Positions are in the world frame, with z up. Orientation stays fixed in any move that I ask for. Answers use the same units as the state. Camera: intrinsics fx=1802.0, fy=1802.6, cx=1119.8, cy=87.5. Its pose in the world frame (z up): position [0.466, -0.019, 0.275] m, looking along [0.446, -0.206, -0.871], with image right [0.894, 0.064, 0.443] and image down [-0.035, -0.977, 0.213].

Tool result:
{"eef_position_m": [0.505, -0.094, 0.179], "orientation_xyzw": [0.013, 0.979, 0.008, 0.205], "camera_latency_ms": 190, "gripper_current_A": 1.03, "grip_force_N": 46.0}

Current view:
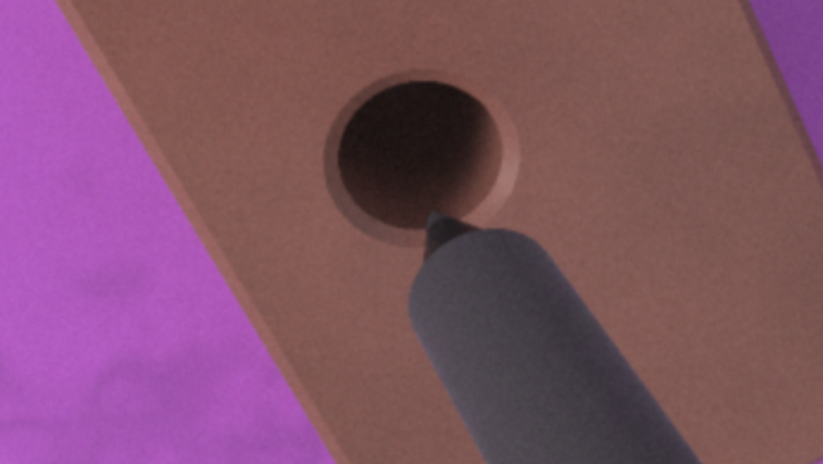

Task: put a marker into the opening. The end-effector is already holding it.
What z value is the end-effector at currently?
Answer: 0.179 m
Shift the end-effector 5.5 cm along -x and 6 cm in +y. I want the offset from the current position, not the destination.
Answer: [-0.055, 0.060, 0.000]
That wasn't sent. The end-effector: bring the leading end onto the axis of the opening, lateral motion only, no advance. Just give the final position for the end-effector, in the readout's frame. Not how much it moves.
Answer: [0.505, -0.091, 0.179]
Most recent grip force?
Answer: 46.0 N
